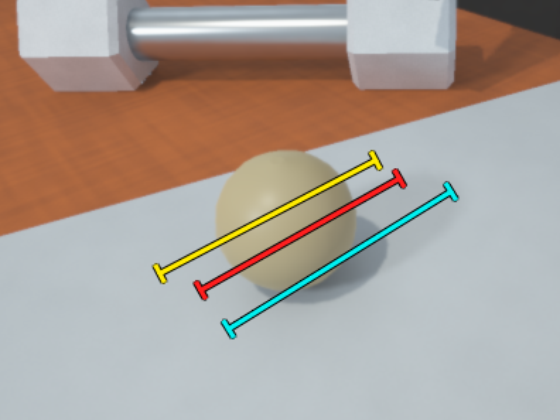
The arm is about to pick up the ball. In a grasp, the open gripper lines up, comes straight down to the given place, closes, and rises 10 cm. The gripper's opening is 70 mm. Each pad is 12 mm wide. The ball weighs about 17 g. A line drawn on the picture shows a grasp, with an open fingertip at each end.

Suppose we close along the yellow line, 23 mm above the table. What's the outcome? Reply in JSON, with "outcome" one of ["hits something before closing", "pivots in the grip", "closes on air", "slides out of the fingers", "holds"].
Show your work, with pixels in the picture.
Open fingertips: (159, 273) and (375, 160)
Way in: clear.
The fingers overlap it by 15 mm from their tips.
Width at the pads: 36 mm
Once gripped, the pads press on it about 10° from head-on.
Weight: about 17 g
Center of mass: (286, 220), 0 mm horizontally from the middle of where it's gripped
The pads can hold that.
Answer: {"outcome": "holds"}
